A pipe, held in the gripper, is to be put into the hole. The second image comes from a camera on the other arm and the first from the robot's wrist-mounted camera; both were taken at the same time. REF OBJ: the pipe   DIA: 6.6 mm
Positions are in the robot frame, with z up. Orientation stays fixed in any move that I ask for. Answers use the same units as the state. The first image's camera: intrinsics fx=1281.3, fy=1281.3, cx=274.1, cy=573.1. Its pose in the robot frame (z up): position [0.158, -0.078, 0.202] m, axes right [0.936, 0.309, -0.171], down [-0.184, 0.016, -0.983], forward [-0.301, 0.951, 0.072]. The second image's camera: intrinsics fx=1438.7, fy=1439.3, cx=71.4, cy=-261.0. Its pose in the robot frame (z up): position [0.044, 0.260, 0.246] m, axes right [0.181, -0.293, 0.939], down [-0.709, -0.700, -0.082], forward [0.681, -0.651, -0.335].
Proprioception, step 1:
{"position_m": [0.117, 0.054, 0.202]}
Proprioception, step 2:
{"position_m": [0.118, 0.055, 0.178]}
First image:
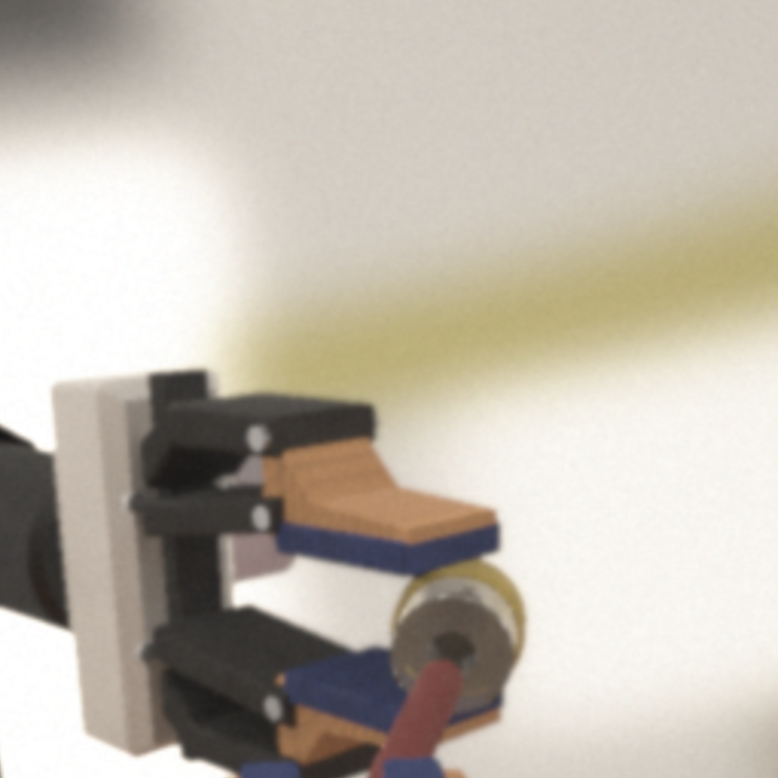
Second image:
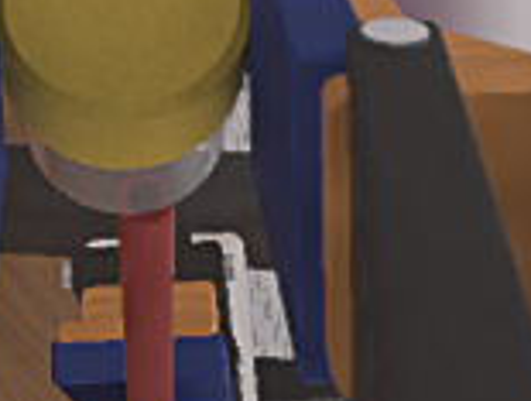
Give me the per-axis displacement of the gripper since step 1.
[0.001, 0.001, -0.024]
